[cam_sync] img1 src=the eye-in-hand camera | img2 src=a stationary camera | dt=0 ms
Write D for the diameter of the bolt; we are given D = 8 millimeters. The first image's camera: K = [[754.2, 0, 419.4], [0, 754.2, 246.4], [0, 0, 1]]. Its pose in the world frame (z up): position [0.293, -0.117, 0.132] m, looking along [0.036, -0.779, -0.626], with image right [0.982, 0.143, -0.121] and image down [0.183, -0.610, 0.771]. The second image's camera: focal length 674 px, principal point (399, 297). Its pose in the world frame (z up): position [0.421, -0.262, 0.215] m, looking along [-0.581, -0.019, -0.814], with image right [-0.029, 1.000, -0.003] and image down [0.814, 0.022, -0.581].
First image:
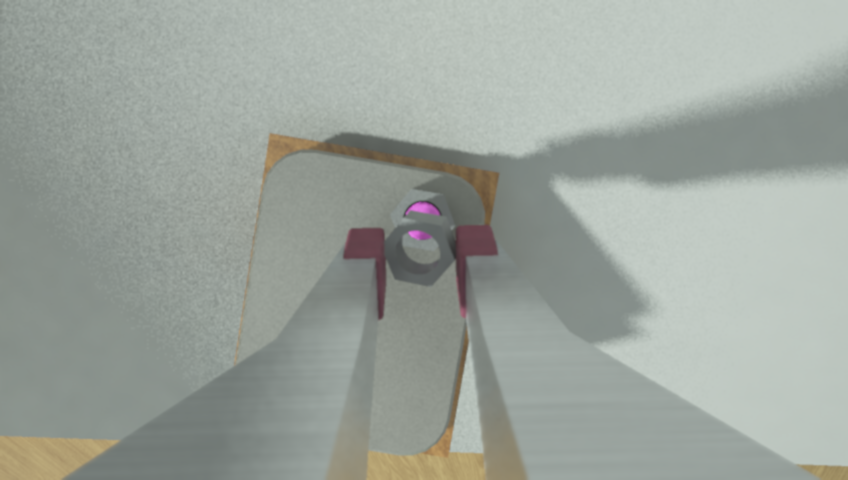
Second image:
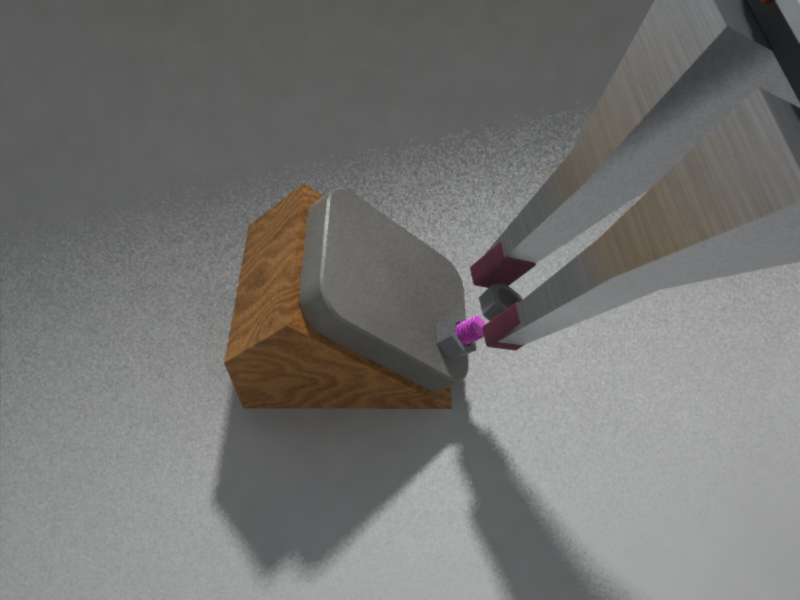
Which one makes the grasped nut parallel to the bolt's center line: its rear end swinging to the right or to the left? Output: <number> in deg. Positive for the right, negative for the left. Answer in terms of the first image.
+11

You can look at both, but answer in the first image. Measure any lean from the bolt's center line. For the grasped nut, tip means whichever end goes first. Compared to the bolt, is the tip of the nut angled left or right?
Right.

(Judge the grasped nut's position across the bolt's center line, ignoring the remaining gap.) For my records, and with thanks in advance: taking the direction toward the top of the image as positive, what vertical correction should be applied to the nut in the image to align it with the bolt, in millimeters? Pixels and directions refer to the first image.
+3.8 mm

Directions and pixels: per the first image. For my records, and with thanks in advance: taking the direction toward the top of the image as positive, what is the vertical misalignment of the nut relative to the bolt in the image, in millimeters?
-3.8 mm

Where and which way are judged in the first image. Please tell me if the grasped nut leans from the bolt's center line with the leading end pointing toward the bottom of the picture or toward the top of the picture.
up

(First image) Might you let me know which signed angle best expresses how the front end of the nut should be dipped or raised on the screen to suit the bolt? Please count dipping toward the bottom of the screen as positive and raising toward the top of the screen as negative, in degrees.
+12°
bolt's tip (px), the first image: (422, 221)
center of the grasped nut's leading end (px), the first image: (423, 242)
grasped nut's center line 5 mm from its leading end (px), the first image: (419, 250)
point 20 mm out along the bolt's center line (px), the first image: (423, 227)
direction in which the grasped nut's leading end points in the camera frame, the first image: [0.19, -0.29, 0.94]
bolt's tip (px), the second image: (480, 325)
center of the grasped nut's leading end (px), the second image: (495, 312)
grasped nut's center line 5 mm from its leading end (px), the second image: (505, 303)
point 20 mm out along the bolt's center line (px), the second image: (530, 302)
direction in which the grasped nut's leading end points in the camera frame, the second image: [-0.53, 0.61, 0.60]
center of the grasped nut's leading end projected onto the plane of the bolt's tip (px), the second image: (473, 323)
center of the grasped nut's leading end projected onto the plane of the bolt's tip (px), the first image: (423, 239)

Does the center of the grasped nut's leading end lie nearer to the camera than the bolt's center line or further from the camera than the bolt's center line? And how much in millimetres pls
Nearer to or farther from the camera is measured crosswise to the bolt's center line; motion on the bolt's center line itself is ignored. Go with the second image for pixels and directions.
nearer, 3.4 mm

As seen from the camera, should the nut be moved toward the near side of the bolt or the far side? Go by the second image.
far

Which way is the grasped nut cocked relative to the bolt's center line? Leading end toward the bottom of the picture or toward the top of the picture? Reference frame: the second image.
down

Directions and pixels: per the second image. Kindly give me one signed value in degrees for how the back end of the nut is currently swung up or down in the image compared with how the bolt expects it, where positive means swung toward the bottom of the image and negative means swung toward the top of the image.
-16°
